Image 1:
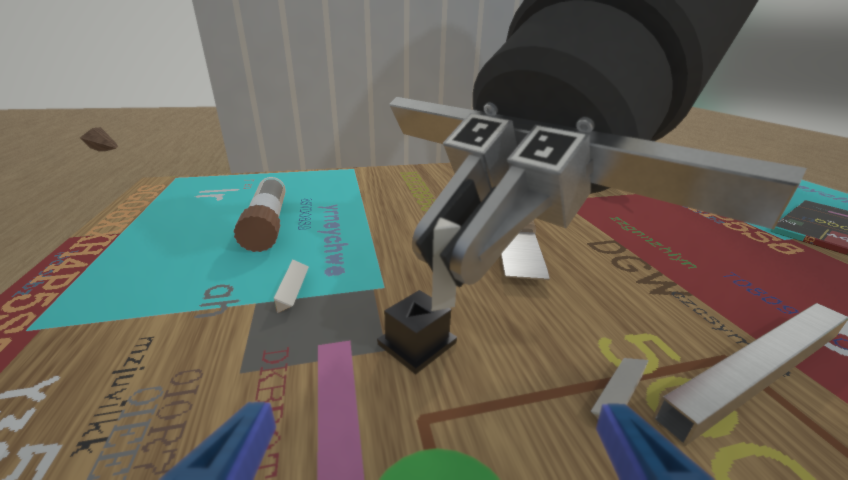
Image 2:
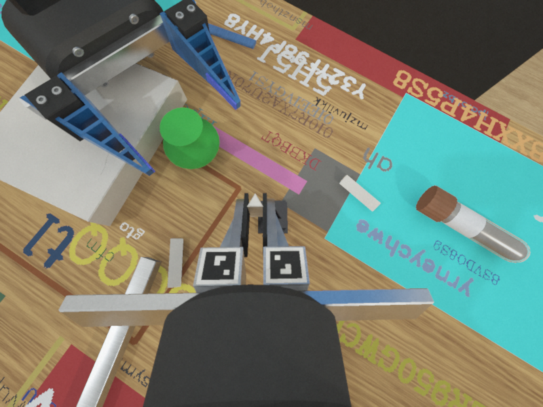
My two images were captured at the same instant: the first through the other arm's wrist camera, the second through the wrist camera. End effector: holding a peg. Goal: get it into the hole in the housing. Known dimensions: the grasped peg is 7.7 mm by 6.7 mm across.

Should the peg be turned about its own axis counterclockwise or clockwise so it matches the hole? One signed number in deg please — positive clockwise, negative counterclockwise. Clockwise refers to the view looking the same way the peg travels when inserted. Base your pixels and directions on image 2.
0
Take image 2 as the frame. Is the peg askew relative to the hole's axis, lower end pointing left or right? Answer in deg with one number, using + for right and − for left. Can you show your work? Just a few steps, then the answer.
Lower end at (257, 213)
20 mm back along its center line: (255, 206)
If it were straight, that would be at (255, 206)
The difference has a component of 0.0 px left
At about 1.94 px/mm, that's 0.0 / 1.94 = 0.0 mm
Its top leans asin(0.0 / 20) = 0° that way
=> 0
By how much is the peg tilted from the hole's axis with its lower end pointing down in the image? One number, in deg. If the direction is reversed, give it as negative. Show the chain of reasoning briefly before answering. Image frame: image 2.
Lower end at (257, 213)
20 mm back along its center line: (255, 206)
If it were straight, that would be at (255, 206)
The difference has a component of 0.6 px up in the image
At about 1.9 px/mm, that's 0.6 / 1.9 = 0.3 mm
Its top leans asin(0.3 / 20) = 1° that way, so its lower end points down in the image
=> 1
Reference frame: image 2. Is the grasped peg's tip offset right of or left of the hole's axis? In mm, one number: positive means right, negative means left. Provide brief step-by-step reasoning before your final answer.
Lower end at (257, 213), hole at (273, 214)
Gap along the axis ≈ 7.0 mm
Pushed straight in, it lands at (257, 215)
Its miss has a component of 15.8 px left
Scale that way ≈ 1.62 px/mm
Offset = 15.8 / 1.62 = 9.8 mm
=> -9.8
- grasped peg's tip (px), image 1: (441, 305)
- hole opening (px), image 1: (417, 309)
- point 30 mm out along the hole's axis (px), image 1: (419, 232)
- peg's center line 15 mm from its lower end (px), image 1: (442, 266)
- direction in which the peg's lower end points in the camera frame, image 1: [-0.01, 0.87, 0.49]
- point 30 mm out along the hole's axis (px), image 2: (274, 204)
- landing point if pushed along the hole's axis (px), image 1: (440, 322)
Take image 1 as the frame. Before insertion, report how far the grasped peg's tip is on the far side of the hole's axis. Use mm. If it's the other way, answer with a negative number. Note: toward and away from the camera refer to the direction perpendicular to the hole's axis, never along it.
-6.1
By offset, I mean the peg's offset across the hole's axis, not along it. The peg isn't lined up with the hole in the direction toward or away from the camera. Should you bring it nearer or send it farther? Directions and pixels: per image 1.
Farther
